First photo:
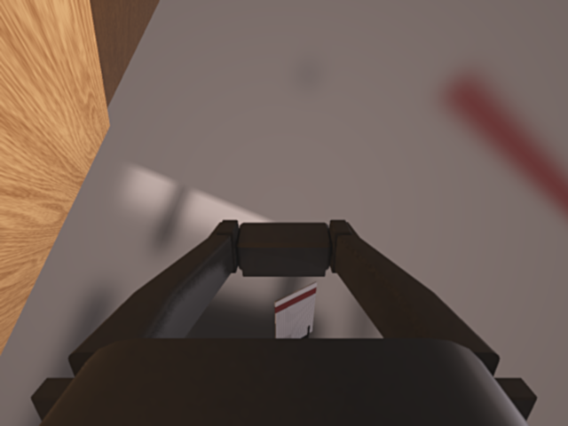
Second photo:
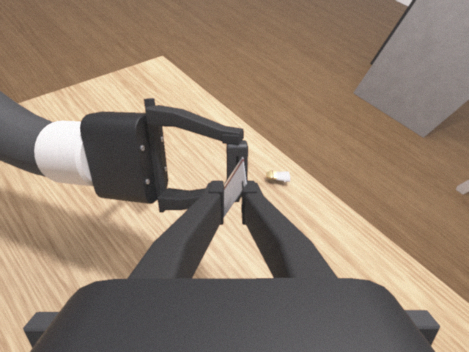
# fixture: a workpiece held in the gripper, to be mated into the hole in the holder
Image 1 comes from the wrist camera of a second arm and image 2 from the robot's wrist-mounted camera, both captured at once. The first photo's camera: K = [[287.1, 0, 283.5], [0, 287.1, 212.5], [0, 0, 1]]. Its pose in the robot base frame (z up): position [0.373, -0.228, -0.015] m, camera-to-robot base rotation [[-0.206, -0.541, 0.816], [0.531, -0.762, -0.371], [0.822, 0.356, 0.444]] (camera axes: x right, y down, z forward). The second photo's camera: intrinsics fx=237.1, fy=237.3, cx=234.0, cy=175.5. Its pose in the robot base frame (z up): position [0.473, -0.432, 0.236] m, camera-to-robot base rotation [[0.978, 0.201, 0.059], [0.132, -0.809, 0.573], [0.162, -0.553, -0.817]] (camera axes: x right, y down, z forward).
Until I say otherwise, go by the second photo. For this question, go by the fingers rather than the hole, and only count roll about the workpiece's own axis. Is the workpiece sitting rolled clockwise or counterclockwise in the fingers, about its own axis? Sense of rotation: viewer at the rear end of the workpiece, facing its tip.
clockwise
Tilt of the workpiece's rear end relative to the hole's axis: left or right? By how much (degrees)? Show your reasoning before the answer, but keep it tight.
Tip at (233, 171)
50 mm back along its center line: (233, 201)
If it were straight, that would be at (233, 201)
The difference has a component of 0.0 px right
At about 1.63 px/mm, that's 0.0 / 1.63 = 0.0 mm
Its rear end leans asin(0.0 / 50) = 0° that way
Answer: 0°
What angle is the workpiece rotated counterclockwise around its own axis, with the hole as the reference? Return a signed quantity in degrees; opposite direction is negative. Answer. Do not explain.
-31
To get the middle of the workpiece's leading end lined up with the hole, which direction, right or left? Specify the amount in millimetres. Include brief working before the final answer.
Tip at (233, 171), hole at (237, 172)
Gap along the axis ≈ 17.5 mm
Pushed straight in, it lands at (233, 164)
Its miss has a component of 3.7 px left
Scale that way ≈ 1.13 px/mm
Offset = 3.7 / 1.13 = 3.3 mm
Answer: right, 3.3 mm
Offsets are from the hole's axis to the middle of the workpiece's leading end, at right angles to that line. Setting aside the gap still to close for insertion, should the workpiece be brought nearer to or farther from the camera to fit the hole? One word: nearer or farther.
farther
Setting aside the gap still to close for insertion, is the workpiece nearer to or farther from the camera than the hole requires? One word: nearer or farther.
nearer
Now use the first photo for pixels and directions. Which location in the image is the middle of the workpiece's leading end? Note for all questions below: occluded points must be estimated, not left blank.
(296, 291)
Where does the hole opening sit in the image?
(283, 265)
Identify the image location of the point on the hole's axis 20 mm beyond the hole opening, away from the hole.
(283, 289)
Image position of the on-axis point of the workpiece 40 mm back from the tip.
(295, 331)
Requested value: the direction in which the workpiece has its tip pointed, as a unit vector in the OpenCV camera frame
[0.00, -0.82, -0.58]
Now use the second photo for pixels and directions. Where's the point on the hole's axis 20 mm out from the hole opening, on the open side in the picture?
(237, 181)
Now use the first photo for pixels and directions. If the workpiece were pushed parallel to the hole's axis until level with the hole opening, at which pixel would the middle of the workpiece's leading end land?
(297, 270)
